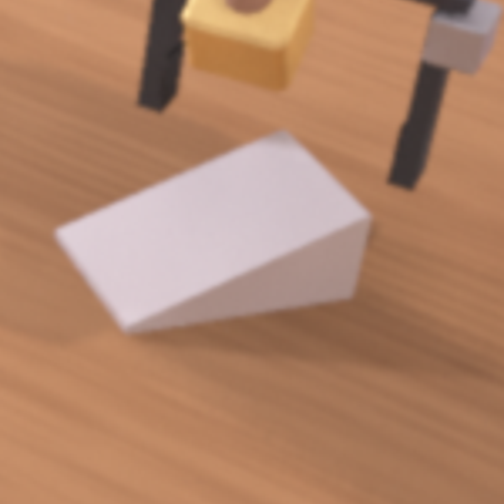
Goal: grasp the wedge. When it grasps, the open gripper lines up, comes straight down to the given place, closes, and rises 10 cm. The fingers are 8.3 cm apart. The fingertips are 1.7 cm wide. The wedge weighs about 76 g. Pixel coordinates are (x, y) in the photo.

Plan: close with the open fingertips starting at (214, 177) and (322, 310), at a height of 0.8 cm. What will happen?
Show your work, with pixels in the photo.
Way in: clear.
The fingers overlap it by 2.2 cm from their tips.
Width at the pads: 5.7 cm
Once gripped, the pads press on it head-on.
Weight: about 76 g
Center of mass: (238, 235), 1.1 cm horizontally from the middle of where it's gripped
The pads can hold that.
Answer: It's held firmly, and lifts cleanly.
